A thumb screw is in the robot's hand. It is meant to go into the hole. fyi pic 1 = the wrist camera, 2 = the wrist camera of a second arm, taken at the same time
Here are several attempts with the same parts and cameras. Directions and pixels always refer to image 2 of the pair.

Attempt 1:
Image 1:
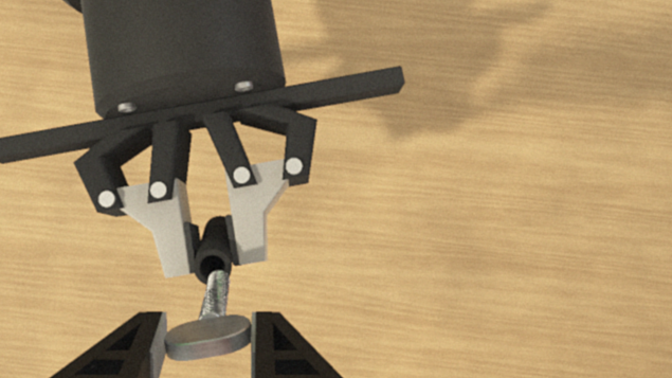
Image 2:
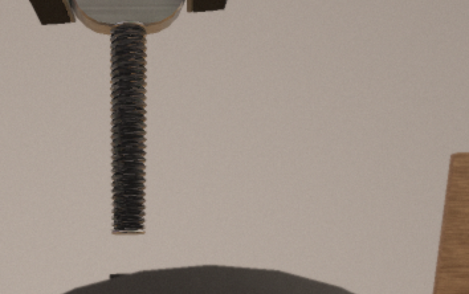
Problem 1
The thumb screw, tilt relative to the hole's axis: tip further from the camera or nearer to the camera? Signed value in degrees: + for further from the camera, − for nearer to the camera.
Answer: 2.3

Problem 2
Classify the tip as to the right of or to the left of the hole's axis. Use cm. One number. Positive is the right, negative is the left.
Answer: -0.21

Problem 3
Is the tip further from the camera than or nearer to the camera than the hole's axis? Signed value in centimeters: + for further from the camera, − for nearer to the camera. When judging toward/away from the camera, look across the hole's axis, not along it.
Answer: 0.14

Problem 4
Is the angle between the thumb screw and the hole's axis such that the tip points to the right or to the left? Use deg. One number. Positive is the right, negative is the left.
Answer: 0.2
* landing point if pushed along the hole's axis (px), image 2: (128, 275)

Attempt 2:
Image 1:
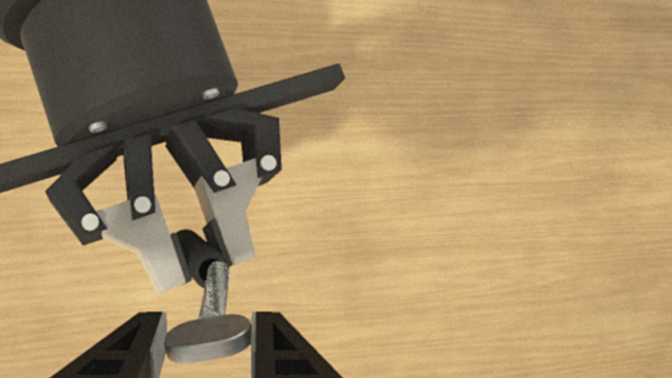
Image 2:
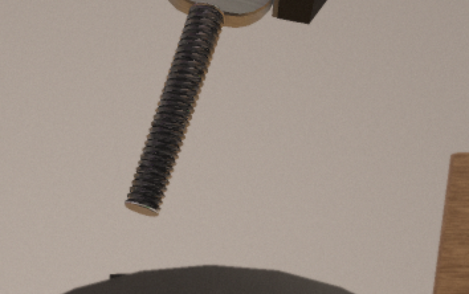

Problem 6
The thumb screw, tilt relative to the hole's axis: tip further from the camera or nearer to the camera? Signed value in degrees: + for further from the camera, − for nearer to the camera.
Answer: -3.5

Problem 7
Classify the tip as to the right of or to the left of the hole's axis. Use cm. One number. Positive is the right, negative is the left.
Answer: 0.00

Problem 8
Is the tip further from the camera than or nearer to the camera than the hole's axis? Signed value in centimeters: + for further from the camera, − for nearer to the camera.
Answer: -0.23

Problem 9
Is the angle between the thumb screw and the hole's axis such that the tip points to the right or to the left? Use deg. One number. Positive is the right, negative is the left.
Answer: -18.7
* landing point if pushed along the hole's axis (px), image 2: (140, 273)
